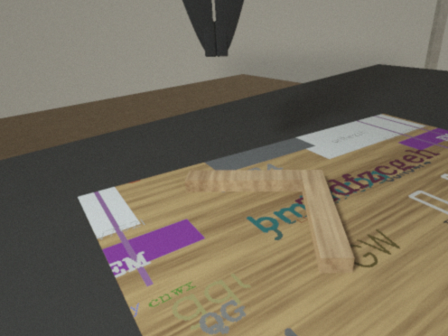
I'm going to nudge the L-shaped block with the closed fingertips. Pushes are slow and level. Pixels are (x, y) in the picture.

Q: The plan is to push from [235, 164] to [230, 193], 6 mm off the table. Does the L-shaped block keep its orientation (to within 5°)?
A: No

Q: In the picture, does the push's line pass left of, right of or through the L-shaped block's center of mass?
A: Left of it

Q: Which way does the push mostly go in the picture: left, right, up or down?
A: down
